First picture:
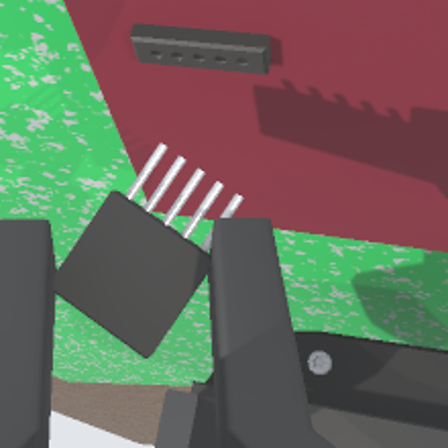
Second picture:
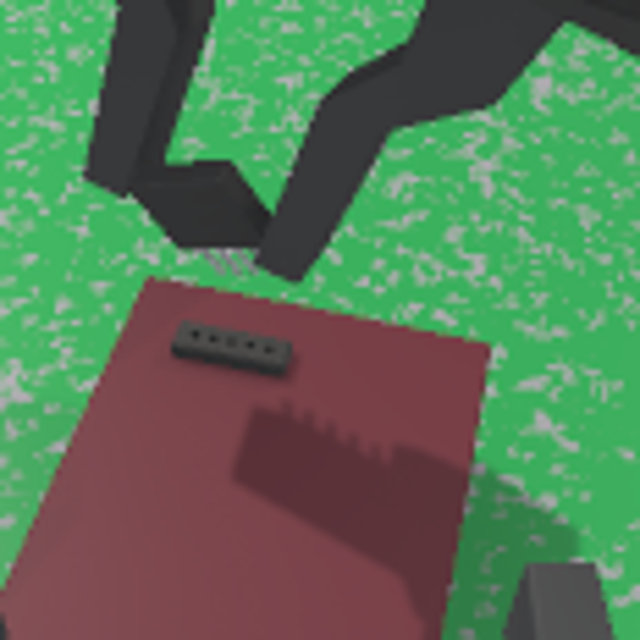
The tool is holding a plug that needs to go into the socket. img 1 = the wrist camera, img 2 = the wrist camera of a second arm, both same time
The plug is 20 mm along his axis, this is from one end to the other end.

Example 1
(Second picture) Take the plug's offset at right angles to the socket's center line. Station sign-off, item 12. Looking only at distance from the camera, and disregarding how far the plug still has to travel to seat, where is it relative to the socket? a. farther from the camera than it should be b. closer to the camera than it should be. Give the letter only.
b

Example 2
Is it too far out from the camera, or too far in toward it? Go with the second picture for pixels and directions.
Too far in toward the camera, 1.6 mm.

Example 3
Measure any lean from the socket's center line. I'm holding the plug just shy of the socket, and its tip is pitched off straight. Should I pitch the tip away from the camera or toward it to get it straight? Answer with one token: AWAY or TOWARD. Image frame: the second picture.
TOWARD

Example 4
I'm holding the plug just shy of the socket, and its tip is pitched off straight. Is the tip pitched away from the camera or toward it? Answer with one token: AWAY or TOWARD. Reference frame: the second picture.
AWAY

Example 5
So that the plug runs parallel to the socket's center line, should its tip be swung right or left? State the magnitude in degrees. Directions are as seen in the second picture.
29 degrees left

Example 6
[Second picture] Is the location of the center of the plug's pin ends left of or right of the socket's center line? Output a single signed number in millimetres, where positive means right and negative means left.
+2.5

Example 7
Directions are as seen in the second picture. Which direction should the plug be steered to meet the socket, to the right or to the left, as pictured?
It should be steered to the left.

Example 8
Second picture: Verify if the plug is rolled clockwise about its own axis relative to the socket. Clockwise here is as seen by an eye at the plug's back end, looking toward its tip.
Yes

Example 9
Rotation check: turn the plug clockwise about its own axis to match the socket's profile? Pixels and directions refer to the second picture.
No
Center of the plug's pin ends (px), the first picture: (201, 170)
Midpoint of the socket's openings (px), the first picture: (198, 57)
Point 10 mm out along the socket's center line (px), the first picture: (182, 134)
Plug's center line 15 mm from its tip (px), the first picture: (126, 281)
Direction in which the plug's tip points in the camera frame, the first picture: [0.56, -0.83, -0.03]
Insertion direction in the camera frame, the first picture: [0.22, -0.90, 0.38]
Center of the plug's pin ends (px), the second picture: (255, 272)
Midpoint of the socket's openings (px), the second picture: (231, 341)
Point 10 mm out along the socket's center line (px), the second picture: (234, 285)
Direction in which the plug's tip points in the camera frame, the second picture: [0.47, 0.46, 0.76]
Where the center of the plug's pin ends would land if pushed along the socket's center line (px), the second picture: (250, 350)
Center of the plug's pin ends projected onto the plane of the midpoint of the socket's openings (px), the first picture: (223, 64)

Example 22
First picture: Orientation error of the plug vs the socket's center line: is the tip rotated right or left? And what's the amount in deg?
22 degrees right
